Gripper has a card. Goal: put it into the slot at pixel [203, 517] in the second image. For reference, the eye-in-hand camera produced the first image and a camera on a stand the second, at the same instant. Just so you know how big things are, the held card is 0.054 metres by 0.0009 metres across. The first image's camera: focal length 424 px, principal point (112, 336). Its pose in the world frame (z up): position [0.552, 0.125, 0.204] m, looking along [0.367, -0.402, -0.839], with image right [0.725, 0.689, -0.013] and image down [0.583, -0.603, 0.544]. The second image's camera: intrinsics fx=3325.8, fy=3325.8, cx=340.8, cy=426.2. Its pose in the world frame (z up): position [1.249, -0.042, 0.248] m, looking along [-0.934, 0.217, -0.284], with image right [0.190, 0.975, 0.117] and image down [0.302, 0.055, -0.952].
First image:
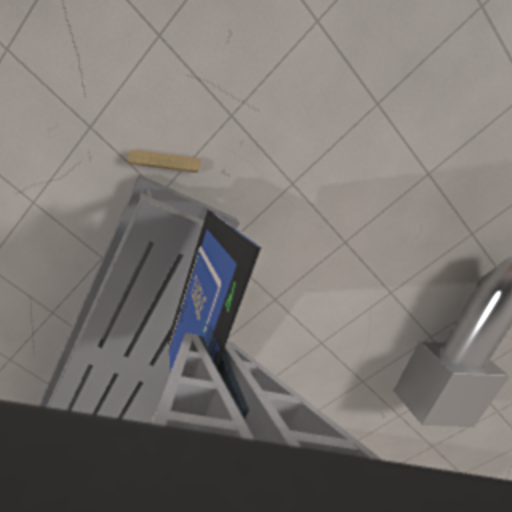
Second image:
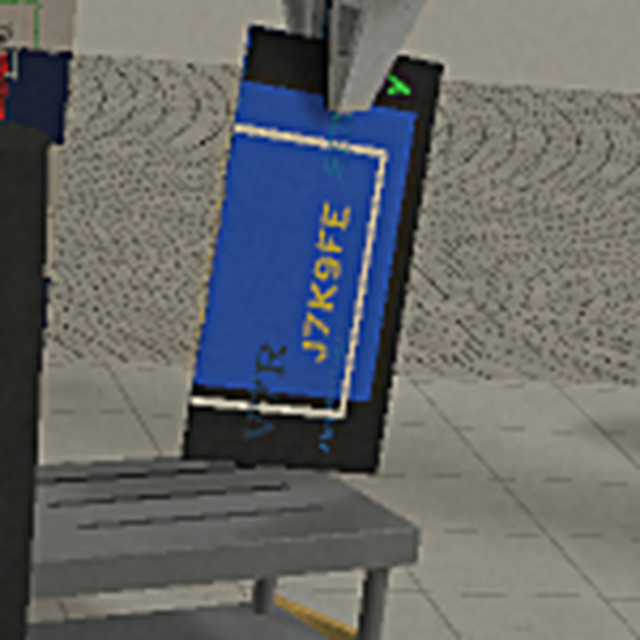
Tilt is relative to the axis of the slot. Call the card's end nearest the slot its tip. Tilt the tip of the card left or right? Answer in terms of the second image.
Right

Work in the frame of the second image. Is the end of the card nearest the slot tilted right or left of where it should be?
left

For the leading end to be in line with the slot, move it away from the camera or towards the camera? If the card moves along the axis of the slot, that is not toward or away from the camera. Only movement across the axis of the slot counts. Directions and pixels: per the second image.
Towards

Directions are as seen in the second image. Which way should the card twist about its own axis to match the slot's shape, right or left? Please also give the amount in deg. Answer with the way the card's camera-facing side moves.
Left, 10°

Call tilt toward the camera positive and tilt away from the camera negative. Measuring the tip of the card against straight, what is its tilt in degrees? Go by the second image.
+12°

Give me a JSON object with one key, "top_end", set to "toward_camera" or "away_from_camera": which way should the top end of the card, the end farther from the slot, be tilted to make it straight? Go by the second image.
{"top_end": "toward_camera"}
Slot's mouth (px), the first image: (178, 319)
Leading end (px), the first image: (187, 277)
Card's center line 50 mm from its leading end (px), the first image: (198, 317)
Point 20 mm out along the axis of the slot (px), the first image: (184, 345)
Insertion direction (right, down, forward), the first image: [0.01, -0.54, 0.84]
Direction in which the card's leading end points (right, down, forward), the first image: [0.10, -0.36, 0.93]
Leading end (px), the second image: (281, 467)
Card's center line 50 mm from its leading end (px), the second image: (320, 222)
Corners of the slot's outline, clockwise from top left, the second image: (74, 525), (319, 505), (326, 509), (81, 529)
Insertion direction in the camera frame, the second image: [-0.12, 0.95, 0.28]
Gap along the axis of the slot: 6 mm
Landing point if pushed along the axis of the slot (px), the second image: (277, 496)
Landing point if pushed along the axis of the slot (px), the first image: (185, 270)

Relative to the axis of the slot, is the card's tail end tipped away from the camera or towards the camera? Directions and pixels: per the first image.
Towards

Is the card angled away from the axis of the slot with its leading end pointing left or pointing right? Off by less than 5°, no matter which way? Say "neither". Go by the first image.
neither
